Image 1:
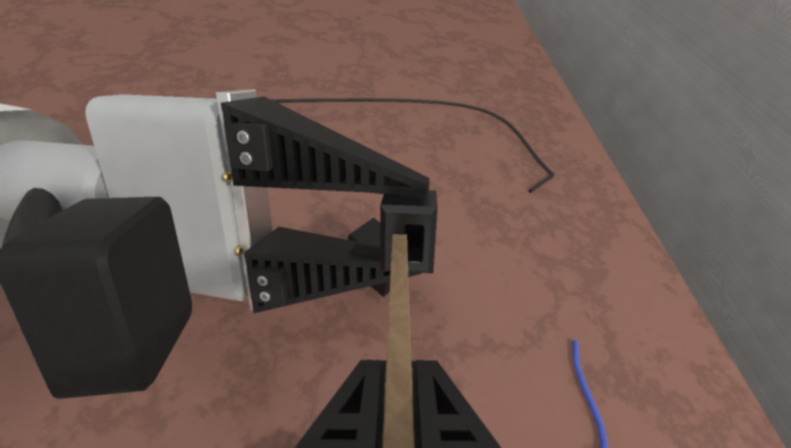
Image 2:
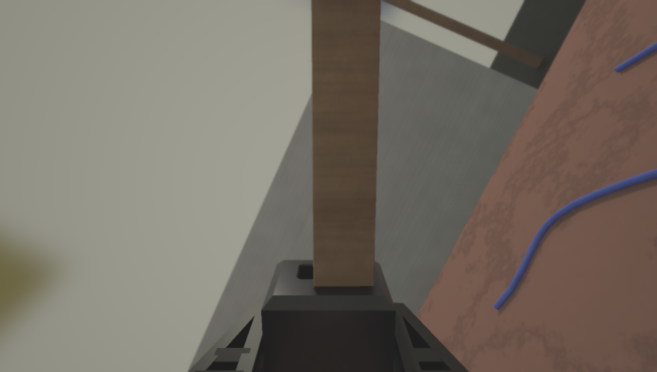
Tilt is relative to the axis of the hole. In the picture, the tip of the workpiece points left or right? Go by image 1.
left
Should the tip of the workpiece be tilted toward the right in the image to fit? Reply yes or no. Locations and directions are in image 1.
yes
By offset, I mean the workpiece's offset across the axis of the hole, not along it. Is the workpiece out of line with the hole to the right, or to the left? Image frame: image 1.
left
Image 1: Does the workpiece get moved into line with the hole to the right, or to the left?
right
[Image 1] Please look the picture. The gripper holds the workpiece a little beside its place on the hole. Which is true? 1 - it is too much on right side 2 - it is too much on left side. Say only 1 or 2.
2
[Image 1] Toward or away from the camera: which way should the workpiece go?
Toward the camera
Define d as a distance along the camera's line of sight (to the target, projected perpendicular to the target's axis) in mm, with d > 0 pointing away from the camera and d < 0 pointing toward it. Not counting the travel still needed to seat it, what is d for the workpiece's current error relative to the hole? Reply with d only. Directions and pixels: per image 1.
3.2
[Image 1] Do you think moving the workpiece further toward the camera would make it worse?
No
